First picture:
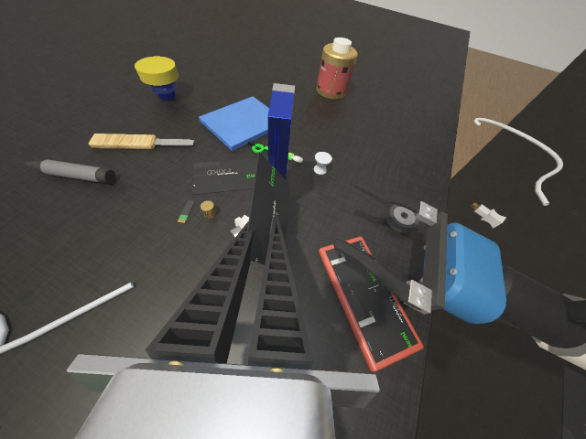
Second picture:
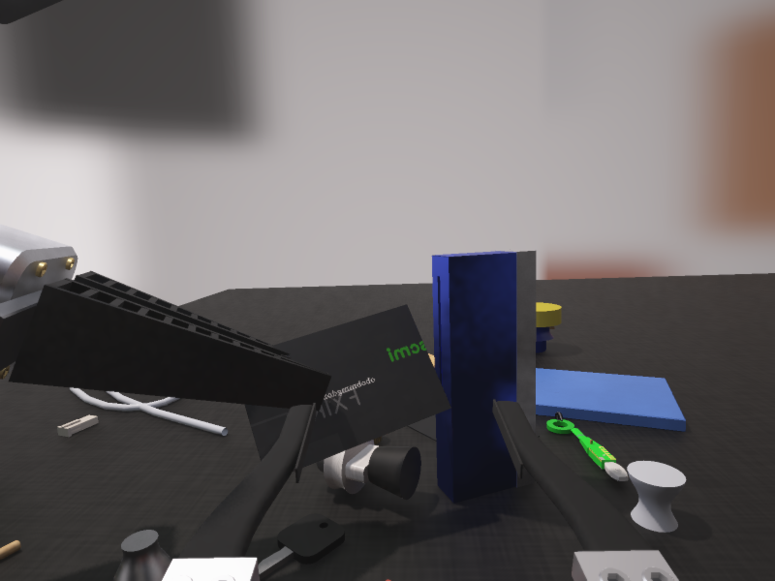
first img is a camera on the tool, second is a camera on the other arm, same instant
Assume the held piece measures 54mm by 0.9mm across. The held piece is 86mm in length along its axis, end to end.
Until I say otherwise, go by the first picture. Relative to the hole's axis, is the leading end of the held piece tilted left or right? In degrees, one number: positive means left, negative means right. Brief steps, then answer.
Leading end at (276, 170)
50 mm back along its center line: (270, 221)
If it were straight, that would be at (270, 216)
The difference has a component of 1.5 px right
At about 1.25 px/mm, that's 1.5 / 1.25 = 1.2 mm
Its back end leans asin(1.2 / 50) = 1° that way, so its leading end points left
Answer: 1
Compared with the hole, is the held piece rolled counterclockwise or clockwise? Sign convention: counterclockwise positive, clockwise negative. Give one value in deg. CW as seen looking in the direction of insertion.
31
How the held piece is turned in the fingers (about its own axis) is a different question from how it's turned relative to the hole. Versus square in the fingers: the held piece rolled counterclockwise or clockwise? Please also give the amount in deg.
counterclockwise, 31°
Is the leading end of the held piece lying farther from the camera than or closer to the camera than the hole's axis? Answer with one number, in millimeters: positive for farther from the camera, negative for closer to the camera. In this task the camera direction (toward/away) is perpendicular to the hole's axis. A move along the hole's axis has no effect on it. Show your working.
The first picture: leading end at (276, 170), hole at (276, 156)
The second picture: leading end at (428, 354), hole at (439, 333)
Let g be the gap along the axis, d the offset away from the first picture's camera, and s the offset to the right in the first picture
s ≈ 1.6 mm
In the first picture it looks 11.6 mm out along the axis: 0.67 g + 0.74 d = 11.6
In the second picture it looks 9.3 mm across the axis (down is positive): 0.95 d + 0.32 s = 9.3
Solving: g = 7.1 mm, d = 9.3 mm
Answer: 9.3
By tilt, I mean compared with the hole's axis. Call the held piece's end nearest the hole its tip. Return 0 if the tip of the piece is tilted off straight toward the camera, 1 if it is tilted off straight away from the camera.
0
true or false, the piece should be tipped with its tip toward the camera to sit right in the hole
false
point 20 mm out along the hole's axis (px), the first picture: (273, 173)
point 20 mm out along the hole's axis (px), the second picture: (401, 337)
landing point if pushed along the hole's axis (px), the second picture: (441, 352)
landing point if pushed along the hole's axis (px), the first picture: (276, 164)
